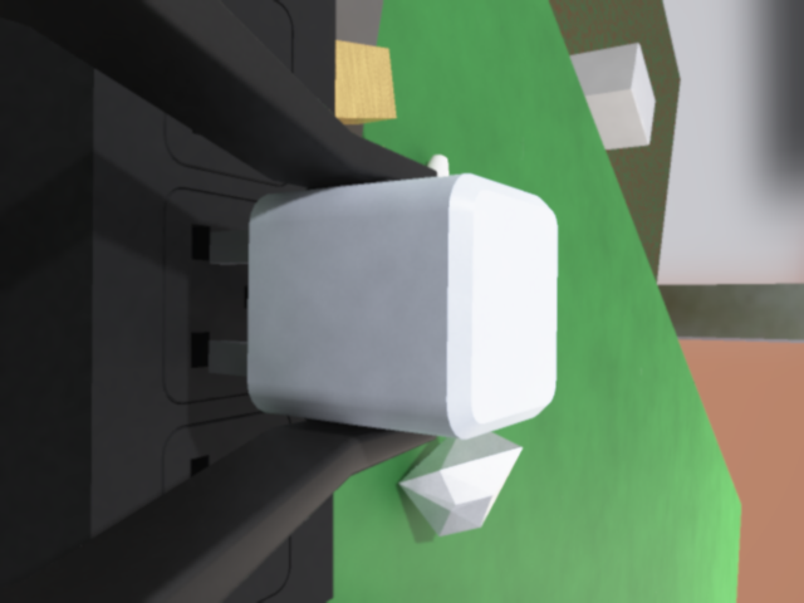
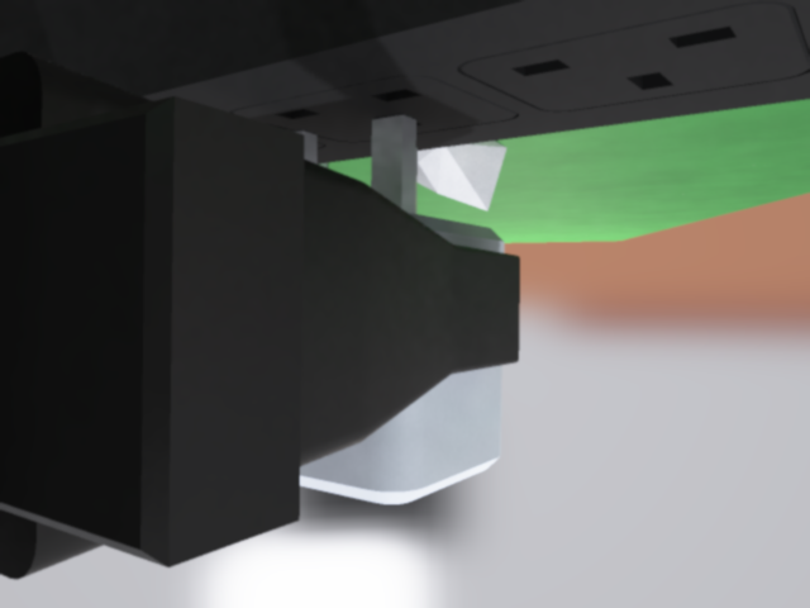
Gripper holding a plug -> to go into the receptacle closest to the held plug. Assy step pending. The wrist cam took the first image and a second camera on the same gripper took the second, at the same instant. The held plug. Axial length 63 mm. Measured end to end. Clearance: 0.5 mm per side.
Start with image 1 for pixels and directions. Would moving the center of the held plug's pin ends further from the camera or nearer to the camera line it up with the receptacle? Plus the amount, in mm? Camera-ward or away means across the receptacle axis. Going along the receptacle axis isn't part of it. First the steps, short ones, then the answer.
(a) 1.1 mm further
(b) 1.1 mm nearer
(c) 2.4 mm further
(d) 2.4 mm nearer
Image 1: tip at [249, 302], receptacle at [234, 296]
Image 2: tip at [375, 135], receptacle at [376, 115]
Let g be the gap along the axis, d the offset away from image 1's camera, and s the offset downward in image 1
s ≈ 1.3 mm
In image 1 it looks 3.2 mm out along the axis: 0.71 g + 0.71 d = 3.2
In image 2 it looks 3.7 mm out along the axis: 0.98 g + 0.18 d + 0.13 s = 3.7
Solving: g = 3.4 mm, d = 1.1 mm
=> b
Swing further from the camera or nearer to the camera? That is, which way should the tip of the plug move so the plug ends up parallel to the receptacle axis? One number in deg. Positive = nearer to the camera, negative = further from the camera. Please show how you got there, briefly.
If it were straight, the plug would be seen about 46° from end-on
It's seen about 44° from end-on
Its back end leans 46 - 44 = 2° nearer to the camera, so its tip points further from the camera
=> +2
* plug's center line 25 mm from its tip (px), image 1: [340, 304]
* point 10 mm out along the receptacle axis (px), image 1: [269, 296]
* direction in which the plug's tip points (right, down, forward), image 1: [-0.83, -0.01, 0.55]
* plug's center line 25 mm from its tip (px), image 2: [373, 268]
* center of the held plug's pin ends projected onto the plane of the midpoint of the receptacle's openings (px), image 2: [375, 117]
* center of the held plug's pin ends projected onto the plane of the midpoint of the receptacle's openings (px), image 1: [238, 302]
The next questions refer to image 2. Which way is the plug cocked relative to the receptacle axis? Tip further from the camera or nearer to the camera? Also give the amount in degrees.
further, 1 degree
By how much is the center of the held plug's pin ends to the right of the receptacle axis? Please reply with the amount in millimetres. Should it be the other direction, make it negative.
-0.3
